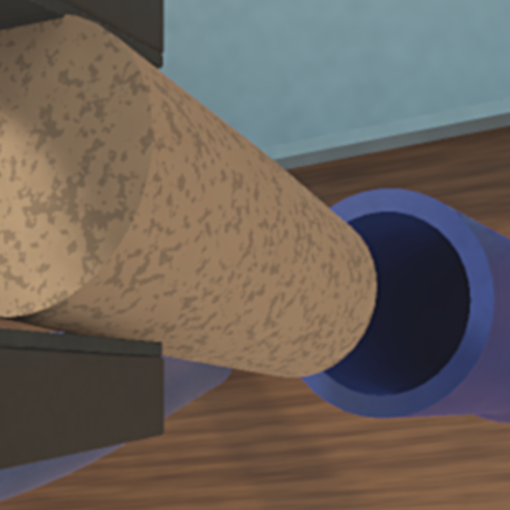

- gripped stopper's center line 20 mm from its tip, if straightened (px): (185, 270)
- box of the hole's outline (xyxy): [297, 211, 470, 395]
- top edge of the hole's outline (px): (400, 212)
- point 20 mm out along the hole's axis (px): (294, 284)
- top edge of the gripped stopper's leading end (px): (319, 212)
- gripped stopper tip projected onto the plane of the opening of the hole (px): (338, 302)
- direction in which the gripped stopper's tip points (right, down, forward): [0.44, 0.13, 0.89]

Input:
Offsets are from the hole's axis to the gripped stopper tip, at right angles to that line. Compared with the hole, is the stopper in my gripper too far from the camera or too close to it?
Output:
It's too far from the camera.

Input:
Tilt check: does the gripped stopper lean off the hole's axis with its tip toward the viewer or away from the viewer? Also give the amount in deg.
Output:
2° toward

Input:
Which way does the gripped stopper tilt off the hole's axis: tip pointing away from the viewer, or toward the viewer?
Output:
toward
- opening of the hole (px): (380, 303)
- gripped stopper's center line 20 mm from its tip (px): (184, 240)
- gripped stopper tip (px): (297, 293)
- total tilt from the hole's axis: 7°
